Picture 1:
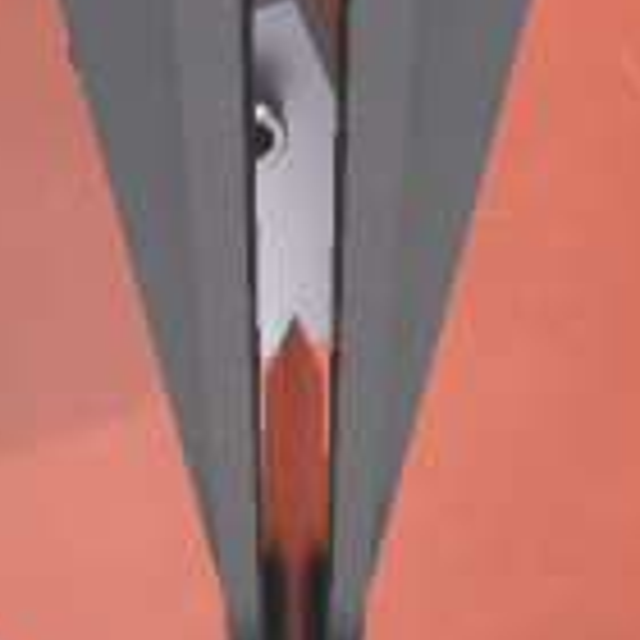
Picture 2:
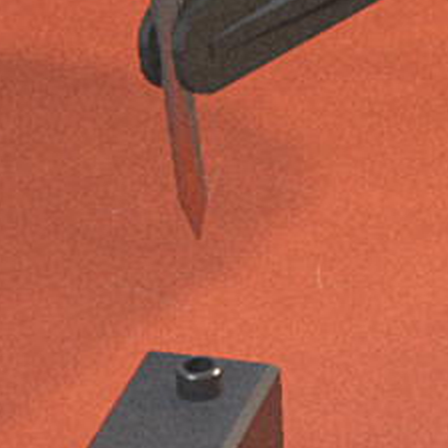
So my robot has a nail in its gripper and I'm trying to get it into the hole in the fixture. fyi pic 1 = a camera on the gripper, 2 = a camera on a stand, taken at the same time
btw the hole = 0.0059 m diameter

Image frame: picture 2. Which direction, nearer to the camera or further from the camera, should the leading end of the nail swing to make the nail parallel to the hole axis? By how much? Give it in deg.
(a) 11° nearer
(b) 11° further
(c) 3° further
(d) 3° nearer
c
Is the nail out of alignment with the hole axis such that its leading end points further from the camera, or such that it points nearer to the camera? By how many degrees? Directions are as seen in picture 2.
Nearer, 3°
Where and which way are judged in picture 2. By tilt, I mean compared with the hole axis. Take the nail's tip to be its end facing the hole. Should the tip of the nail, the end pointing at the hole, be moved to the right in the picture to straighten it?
No
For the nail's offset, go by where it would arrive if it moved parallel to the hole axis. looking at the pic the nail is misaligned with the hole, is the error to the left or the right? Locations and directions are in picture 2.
to the right
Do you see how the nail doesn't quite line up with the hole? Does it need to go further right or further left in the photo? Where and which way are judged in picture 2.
It needs to go further left.
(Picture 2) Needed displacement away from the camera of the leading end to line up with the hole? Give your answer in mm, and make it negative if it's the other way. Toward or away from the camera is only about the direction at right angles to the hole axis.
2.3
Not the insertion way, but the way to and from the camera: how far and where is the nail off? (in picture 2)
2.3 mm too close to the camera
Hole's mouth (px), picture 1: [248, 141]
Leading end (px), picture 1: [295, 319]
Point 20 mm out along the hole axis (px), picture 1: [262, 258]
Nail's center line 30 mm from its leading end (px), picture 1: [295, 558]
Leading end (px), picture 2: [198, 238]
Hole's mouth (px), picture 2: [198, 365]
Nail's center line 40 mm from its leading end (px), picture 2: [170, 37]
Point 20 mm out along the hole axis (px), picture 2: [193, 272]
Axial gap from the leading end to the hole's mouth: 28.2 mm
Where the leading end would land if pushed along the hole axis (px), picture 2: [205, 371]
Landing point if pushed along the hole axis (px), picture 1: [270, 147]
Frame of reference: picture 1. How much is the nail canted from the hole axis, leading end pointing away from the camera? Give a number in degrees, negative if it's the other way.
1
